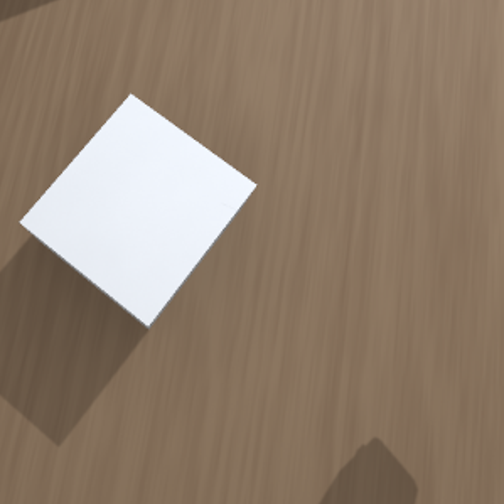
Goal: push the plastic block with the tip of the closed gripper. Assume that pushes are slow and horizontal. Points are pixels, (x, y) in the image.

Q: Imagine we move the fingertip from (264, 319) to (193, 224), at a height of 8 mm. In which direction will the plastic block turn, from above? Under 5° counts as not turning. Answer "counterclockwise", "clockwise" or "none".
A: counterclockwise
